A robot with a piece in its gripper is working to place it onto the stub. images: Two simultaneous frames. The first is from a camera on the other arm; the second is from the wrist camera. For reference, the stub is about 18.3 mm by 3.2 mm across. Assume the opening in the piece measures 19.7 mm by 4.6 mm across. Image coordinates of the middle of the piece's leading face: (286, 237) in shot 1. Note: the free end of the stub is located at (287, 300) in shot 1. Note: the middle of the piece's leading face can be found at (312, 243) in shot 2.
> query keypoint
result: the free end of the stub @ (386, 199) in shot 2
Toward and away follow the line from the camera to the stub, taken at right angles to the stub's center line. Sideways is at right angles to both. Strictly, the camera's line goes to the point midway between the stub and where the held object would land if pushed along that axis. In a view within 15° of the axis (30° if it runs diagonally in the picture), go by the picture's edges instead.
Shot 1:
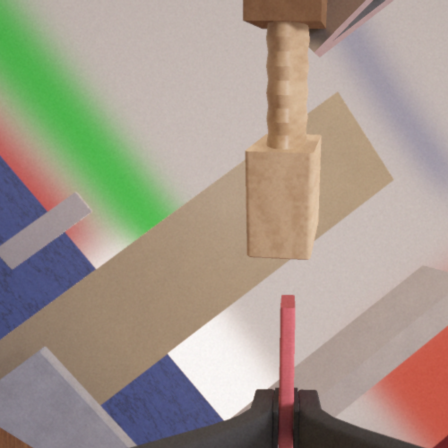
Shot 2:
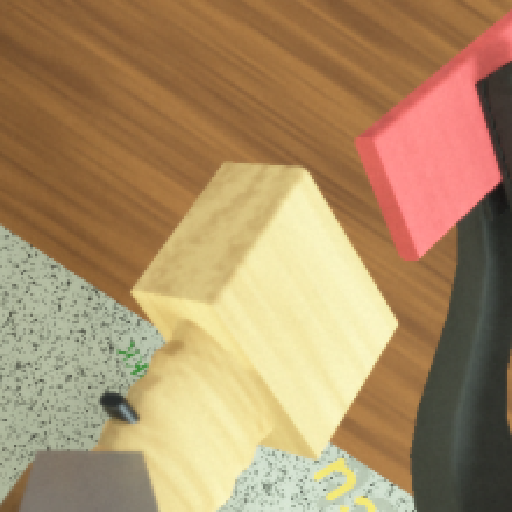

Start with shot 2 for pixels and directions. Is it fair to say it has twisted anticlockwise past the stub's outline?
No

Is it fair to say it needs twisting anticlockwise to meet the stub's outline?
Yes

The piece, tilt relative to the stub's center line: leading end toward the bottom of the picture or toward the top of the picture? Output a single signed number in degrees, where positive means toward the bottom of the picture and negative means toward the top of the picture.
-13.2

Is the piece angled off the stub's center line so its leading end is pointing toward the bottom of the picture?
No
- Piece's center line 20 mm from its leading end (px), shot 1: (287, 147)
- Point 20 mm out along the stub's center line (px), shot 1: (289, 211)
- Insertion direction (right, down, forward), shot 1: [-0.02, 0.99, 0.11]
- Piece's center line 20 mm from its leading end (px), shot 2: (230, 369)
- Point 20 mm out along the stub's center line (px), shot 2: (293, 283)
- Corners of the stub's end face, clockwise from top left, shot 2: (352, 137), (372, 136), (420, 260), (400, 260)
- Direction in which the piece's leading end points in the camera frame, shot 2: [0.57, -0.70, 0.43]
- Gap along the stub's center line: 14 mm
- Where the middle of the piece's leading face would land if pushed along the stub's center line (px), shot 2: (377, 186)
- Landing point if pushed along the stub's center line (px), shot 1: (285, 299)

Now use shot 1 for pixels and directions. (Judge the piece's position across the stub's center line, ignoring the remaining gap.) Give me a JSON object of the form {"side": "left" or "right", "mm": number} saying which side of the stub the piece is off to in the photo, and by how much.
{"side": "left", "mm": 1}
